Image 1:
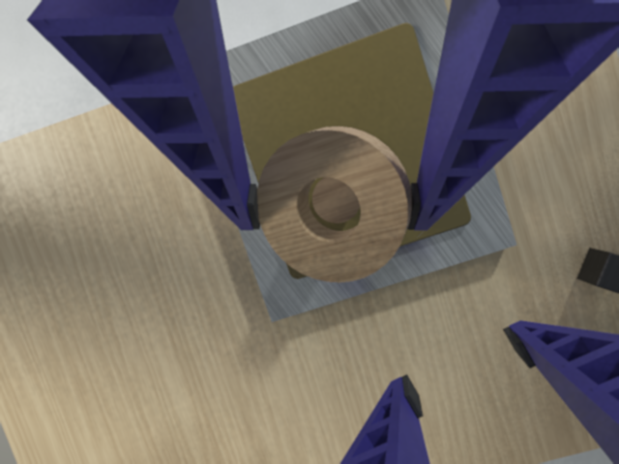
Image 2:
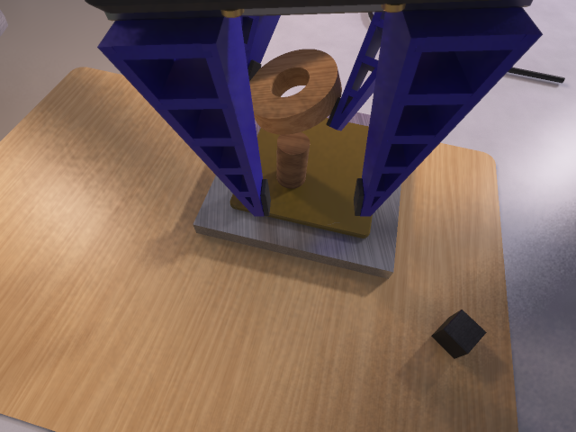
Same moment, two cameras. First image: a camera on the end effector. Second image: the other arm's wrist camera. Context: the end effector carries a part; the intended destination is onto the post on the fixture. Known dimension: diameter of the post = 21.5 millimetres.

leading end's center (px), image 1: (337, 201)
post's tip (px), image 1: (336, 198)
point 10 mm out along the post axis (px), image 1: (337, 199)
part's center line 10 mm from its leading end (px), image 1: (329, 208)
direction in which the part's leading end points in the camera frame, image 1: [0.33, -0.31, 0.89]
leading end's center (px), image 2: (296, 99)
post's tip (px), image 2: (293, 142)
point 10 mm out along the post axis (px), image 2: (294, 130)
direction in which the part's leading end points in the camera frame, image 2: [0.31, 0.47, 0.82]
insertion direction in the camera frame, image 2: [-0.05, 0.53, 0.85]
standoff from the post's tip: 33.8 mm
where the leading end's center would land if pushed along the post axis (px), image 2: (293, 142)
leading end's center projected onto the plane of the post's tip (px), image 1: (336, 198)
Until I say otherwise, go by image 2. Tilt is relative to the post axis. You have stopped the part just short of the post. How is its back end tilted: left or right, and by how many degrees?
Left, 20°
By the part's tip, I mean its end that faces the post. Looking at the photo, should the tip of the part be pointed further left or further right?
It should be pointed further left.
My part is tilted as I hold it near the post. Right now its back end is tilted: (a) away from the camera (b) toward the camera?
b
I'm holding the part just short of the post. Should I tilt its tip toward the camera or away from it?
Toward the camera.
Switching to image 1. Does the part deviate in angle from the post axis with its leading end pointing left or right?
right
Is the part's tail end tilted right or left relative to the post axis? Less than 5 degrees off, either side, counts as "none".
left
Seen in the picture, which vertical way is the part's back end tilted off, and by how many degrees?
Down, 12°
